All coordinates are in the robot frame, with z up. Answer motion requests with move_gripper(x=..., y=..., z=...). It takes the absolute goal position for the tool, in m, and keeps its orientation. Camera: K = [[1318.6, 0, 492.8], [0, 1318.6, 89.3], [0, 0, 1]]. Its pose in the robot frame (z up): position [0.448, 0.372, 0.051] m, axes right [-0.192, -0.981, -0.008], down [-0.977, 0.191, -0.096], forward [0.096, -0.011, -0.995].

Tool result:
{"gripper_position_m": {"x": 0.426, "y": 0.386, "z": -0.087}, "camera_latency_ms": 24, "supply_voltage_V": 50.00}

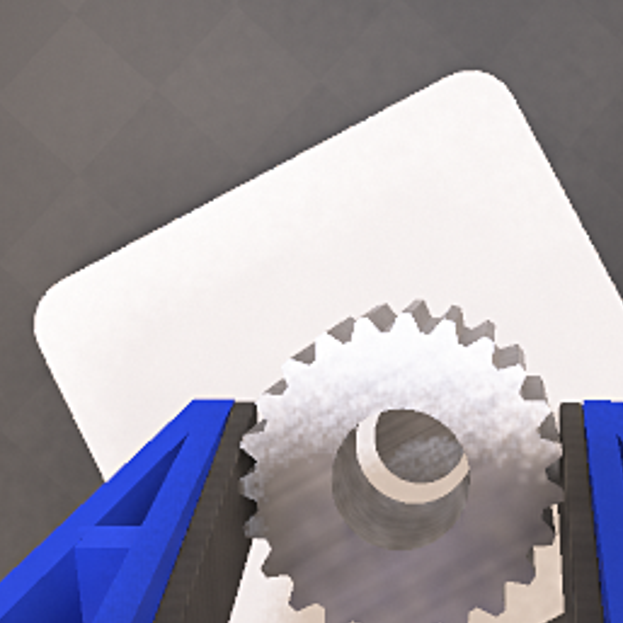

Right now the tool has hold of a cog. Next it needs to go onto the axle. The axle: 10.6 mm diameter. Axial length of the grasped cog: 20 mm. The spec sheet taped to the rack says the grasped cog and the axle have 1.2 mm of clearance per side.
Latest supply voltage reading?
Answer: 50.00 V
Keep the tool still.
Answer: move_gripper(x=0.426, y=0.386, z=-0.087)
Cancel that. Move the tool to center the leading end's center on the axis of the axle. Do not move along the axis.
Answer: move_gripper(x=0.426, y=0.386, z=-0.087)
